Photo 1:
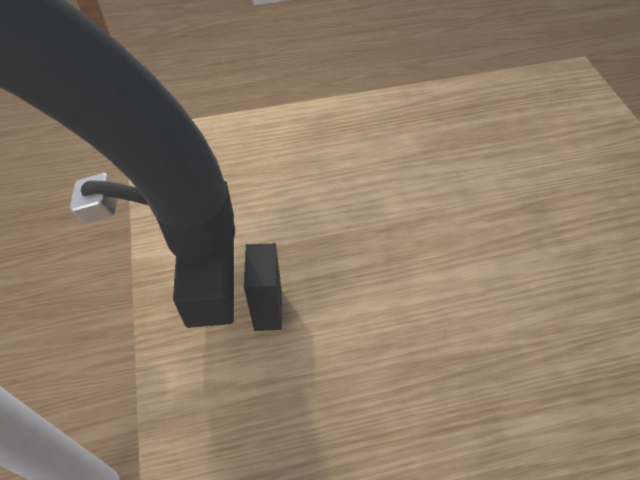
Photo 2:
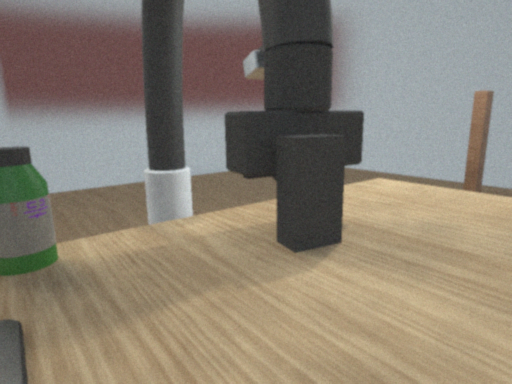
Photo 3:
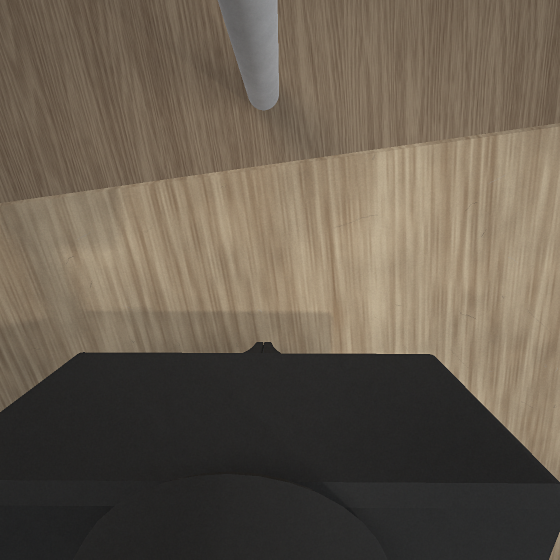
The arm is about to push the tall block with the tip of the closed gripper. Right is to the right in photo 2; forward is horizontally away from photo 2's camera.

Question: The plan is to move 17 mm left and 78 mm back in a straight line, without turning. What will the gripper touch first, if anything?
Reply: The tall block
